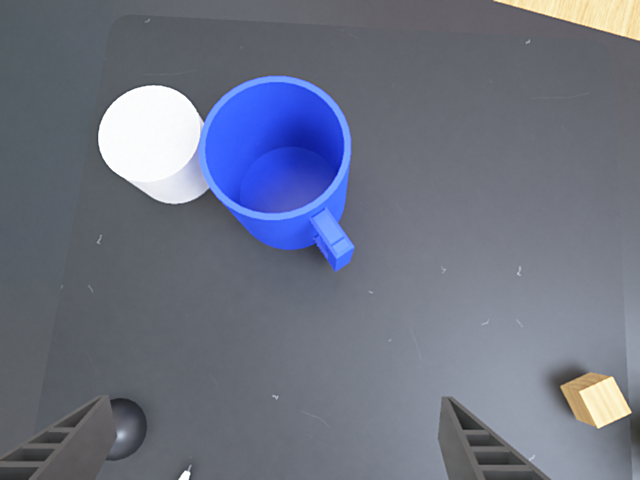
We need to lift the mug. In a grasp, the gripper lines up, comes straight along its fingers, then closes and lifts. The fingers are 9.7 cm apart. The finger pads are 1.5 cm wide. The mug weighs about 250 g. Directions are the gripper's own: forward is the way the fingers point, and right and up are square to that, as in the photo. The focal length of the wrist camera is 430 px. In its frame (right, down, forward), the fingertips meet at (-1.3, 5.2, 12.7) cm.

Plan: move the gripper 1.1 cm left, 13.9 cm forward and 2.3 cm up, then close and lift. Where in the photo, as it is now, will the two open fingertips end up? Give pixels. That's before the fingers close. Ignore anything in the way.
(200, 214) and (366, 212)

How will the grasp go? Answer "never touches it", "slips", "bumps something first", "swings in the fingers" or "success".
success
